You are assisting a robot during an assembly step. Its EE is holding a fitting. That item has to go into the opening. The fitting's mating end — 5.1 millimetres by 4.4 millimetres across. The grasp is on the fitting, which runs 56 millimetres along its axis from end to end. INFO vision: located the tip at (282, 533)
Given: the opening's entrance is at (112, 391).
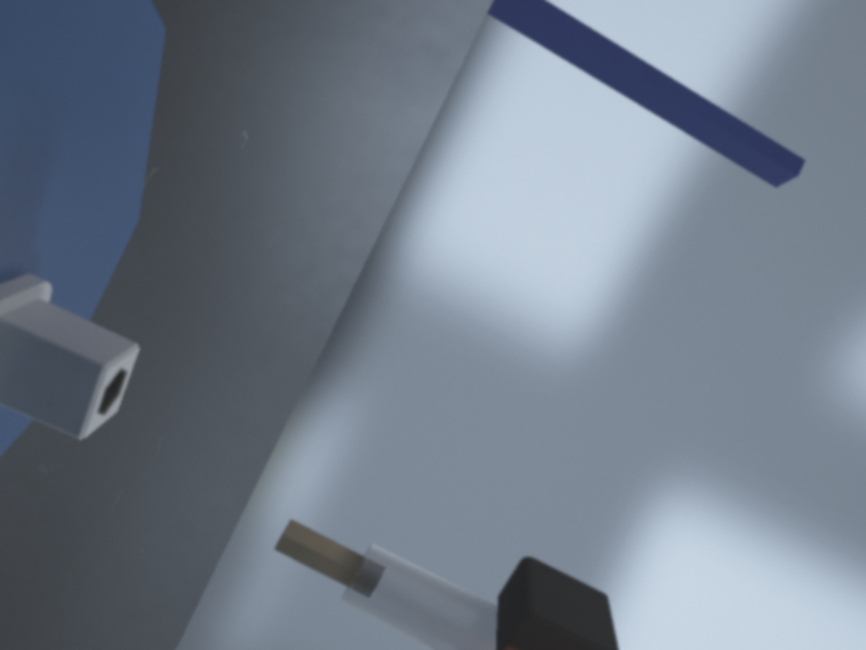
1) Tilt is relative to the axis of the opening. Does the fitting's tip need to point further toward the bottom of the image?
Yes
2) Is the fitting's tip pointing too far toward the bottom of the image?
No
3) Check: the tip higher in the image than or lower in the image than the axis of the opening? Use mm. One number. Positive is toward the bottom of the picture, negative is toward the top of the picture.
+7.2
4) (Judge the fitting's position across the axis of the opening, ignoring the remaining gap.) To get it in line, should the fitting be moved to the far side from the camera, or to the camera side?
To the camera side, 8.6 mm.
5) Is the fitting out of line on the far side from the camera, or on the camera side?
On the far side from the camera, 8.6 mm.
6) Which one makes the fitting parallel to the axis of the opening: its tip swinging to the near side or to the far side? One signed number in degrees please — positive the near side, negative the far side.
+1.6
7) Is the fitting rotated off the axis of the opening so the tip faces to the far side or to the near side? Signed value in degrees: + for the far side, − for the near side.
+1.6
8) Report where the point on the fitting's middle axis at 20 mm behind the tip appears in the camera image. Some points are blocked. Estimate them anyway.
(420, 604)
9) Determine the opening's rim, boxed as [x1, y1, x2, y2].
[99, 370, 125, 413]
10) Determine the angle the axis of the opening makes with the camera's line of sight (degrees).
75.5
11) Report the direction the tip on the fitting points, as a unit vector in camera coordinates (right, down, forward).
[-0.86, -0.48, -0.16]
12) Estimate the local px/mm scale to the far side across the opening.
2.5
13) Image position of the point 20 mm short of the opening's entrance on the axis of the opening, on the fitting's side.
(278, 466)
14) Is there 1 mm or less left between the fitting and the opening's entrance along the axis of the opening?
no
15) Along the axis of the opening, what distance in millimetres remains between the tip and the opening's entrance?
23.7 mm
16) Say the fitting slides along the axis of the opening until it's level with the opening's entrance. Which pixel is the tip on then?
(100, 455)
